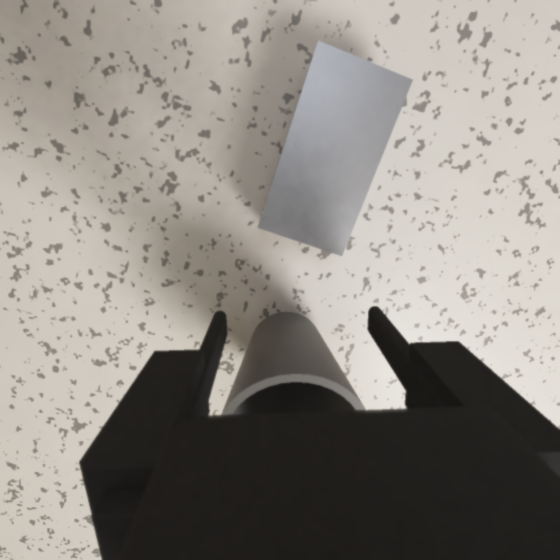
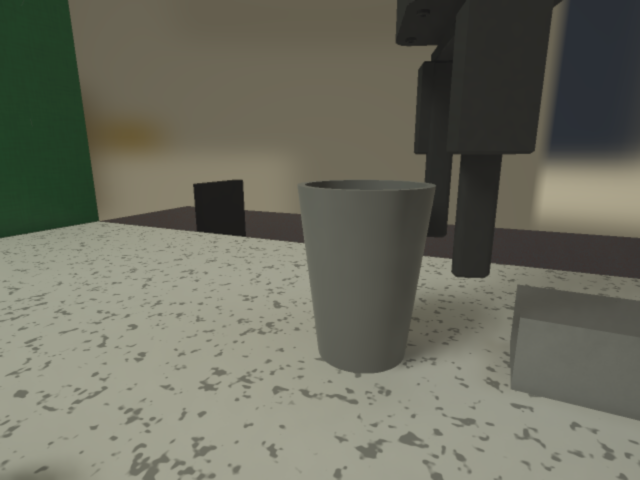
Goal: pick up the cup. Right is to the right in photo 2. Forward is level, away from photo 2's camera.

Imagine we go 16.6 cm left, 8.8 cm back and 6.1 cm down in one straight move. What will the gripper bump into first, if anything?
The cup
